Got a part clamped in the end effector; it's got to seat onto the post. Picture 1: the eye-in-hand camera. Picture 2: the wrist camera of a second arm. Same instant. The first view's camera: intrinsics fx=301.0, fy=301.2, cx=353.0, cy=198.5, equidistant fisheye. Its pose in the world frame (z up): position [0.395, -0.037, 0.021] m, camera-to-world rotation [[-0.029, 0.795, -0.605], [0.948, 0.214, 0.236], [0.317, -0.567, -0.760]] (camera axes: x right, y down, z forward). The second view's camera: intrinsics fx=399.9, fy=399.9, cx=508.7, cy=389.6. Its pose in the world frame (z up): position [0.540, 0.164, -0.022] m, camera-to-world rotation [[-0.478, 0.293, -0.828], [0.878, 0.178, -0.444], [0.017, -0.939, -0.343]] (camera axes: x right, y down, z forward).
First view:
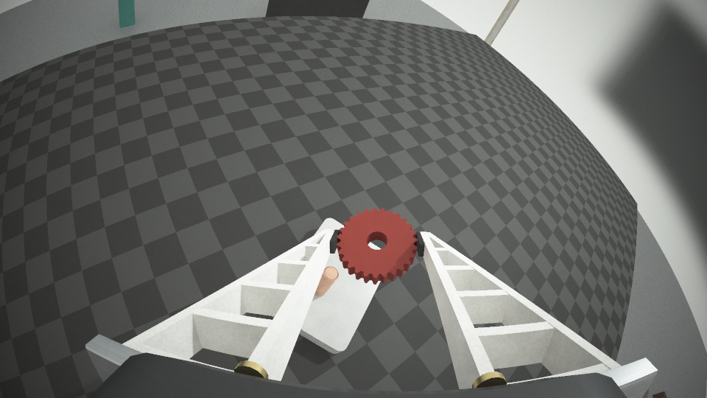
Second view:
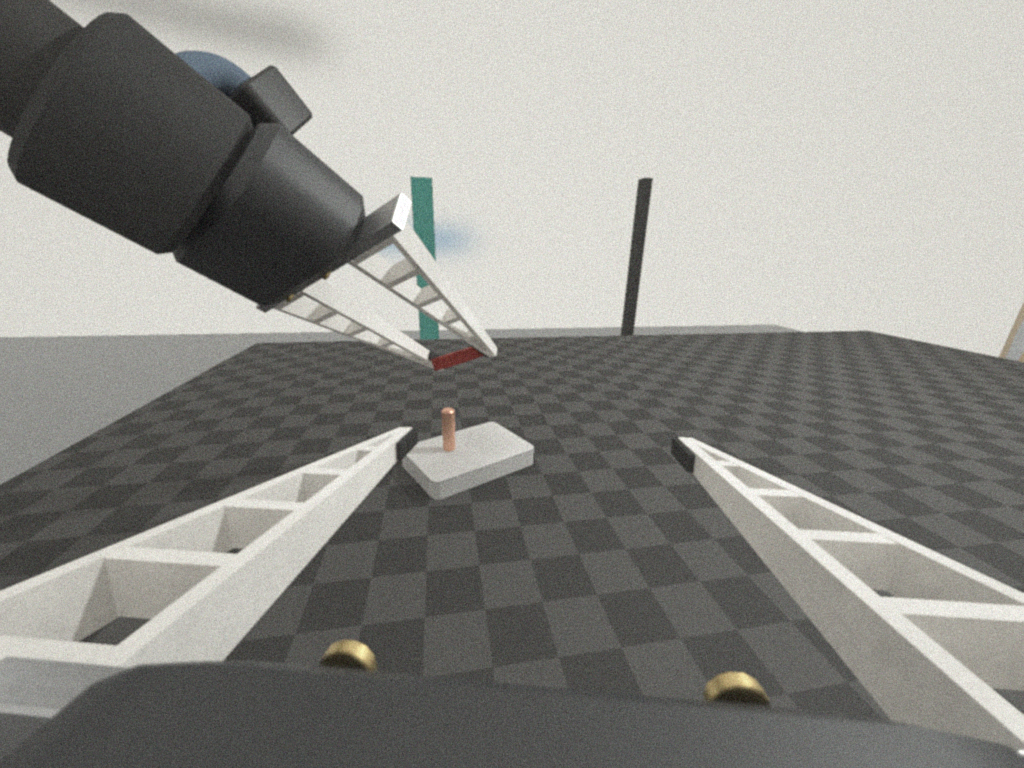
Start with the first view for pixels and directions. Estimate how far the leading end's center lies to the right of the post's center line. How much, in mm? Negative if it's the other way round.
12.7

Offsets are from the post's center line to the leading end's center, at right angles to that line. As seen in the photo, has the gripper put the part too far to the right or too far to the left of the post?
It has put it too far to the right.

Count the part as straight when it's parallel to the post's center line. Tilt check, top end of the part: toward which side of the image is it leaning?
Left
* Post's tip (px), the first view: (331, 272)
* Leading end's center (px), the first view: (376, 248)
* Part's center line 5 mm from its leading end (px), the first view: (377, 243)
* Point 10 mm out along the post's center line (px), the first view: (336, 266)
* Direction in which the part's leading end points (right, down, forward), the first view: [0.05, 0.62, 0.78]
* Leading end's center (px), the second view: (461, 362)
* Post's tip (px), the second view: (447, 409)
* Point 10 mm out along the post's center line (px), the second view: (447, 396)
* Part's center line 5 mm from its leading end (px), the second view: (458, 355)
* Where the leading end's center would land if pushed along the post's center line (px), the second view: (462, 413)
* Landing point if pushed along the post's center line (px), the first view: (352, 276)

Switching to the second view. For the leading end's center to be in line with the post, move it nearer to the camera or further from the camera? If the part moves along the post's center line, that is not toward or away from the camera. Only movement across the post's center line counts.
Further

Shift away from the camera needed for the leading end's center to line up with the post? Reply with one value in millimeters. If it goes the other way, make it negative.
7.5

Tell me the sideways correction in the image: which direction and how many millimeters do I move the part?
Left, 10.2 mm

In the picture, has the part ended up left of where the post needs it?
No
